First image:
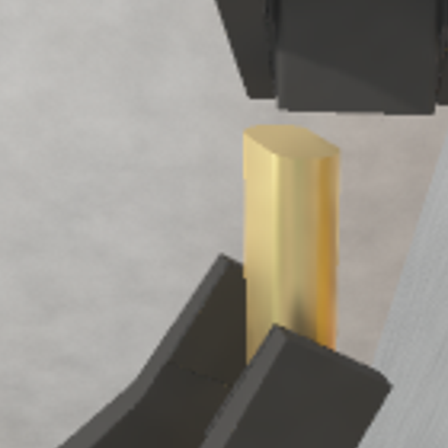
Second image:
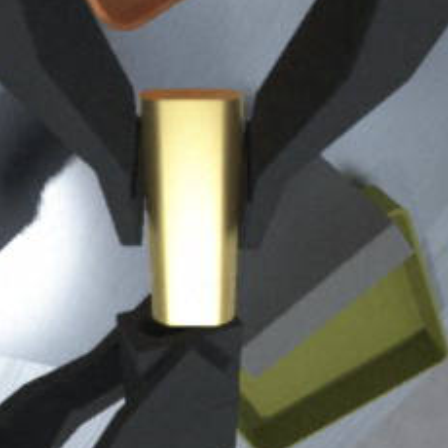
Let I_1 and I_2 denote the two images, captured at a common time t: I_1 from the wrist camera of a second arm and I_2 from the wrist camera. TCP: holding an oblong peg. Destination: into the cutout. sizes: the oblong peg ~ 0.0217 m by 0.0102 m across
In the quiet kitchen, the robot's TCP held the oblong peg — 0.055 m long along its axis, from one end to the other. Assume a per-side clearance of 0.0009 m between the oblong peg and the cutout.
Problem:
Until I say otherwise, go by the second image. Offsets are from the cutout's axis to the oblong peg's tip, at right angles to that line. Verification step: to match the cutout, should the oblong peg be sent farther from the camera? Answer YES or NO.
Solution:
YES
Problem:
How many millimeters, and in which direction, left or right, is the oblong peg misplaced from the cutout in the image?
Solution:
4.2 mm, right
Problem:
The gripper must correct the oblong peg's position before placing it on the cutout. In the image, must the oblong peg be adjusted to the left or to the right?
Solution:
To the left
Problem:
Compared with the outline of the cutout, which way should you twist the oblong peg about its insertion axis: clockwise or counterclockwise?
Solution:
Twist it counterclockwise.
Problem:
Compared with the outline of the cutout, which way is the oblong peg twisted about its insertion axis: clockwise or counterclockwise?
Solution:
It's twisted clockwise.
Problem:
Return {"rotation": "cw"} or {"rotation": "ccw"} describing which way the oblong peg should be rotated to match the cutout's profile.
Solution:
{"rotation": "ccw"}
